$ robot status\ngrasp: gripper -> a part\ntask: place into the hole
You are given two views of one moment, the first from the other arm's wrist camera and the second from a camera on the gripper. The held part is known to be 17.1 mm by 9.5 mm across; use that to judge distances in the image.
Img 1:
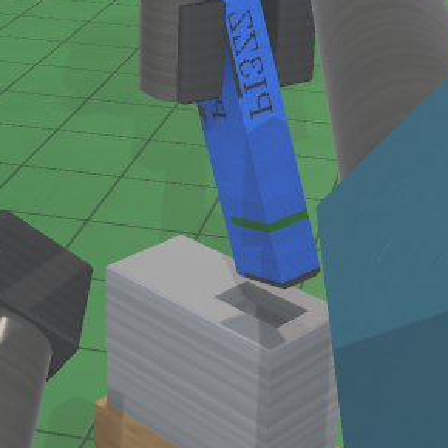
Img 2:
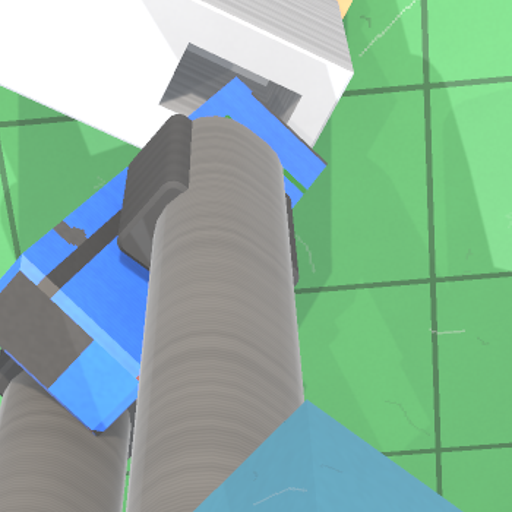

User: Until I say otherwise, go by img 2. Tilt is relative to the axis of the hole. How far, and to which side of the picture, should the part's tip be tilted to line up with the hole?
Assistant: 17° to the left
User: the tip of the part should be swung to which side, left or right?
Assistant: left
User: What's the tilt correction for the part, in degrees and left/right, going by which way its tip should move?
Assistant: 17° left
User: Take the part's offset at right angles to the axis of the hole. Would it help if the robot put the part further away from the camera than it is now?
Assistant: No
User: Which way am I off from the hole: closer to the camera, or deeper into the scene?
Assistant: Deeper into the scene.
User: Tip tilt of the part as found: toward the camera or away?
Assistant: As found, the tip is tilted 5° away from the camera.
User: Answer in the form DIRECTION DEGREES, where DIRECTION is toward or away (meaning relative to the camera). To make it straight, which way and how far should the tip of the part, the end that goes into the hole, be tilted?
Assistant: toward 5
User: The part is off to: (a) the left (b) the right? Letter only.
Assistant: b
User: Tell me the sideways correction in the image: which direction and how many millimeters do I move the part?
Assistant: Left, 4 mm
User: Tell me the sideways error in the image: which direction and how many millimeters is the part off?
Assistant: Right, 4 mm
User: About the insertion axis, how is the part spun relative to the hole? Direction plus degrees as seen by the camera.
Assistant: CW 14°
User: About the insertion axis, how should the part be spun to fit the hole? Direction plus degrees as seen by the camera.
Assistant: CCW 14°
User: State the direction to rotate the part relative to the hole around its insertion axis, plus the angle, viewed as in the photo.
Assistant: counterclockwise, 14°
